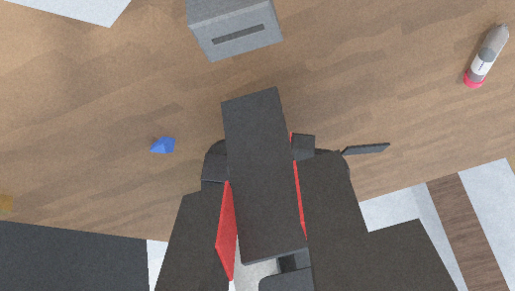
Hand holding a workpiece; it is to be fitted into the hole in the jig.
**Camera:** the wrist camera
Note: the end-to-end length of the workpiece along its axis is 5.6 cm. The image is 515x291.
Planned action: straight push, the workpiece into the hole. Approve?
Yes. It's lined up and straight, so guide it straight in.
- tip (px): [249, 96]
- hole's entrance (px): [238, 35]
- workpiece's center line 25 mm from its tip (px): [260, 158]
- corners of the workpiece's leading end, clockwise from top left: [220, 102], [276, 85], [278, 90], [223, 106]
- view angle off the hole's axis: 48.3°
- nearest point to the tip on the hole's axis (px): [249, 95]
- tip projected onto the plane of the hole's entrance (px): [238, 35]
